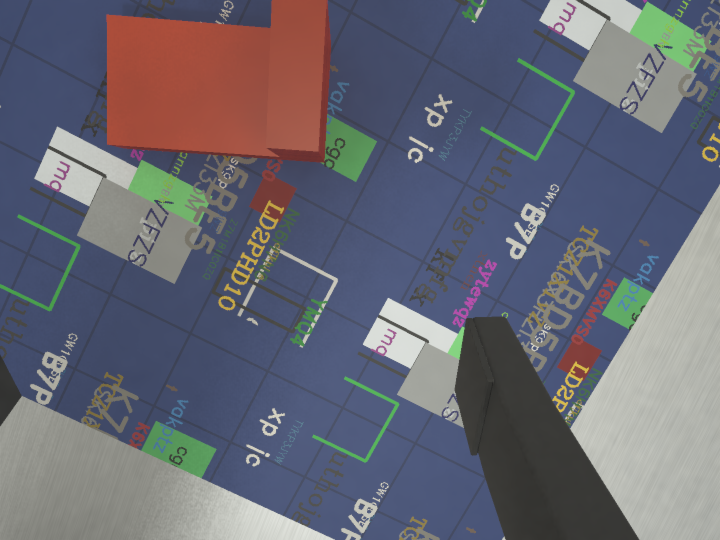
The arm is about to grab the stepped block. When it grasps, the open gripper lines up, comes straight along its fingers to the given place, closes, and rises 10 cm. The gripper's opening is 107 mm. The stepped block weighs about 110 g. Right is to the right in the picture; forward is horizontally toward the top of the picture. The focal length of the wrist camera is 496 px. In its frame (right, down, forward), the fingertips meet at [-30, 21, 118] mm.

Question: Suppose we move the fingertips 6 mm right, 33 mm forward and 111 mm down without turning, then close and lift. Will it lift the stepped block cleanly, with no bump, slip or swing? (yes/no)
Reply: no

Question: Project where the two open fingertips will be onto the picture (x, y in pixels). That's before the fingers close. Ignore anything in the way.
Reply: [178, 209] and [417, 208]

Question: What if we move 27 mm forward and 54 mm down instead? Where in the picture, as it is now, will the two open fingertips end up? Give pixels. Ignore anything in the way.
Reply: [105, 229] and [425, 227]

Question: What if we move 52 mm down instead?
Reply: [108, 310] and [423, 307]

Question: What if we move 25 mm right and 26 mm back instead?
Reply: [122, 461] and [557, 453]

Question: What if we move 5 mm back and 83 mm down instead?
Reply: [146, 306] and [412, 303]

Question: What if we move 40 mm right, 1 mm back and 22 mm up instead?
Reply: [138, 401] and [684, 393]
